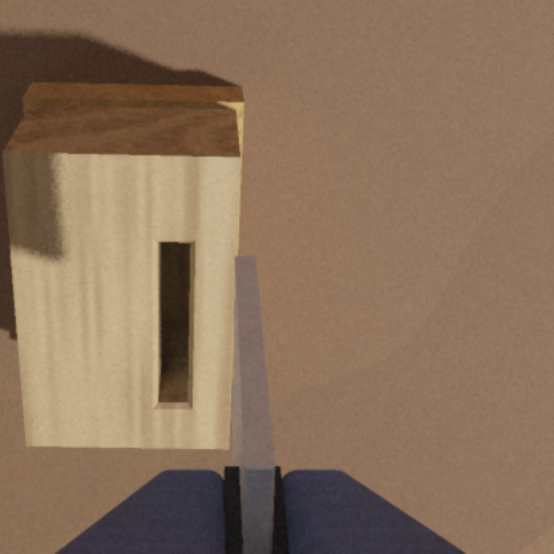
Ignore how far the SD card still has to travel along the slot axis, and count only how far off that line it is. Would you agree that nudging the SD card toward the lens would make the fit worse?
Yes
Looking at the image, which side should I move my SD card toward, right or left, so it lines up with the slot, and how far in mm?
Left, 8.5 mm
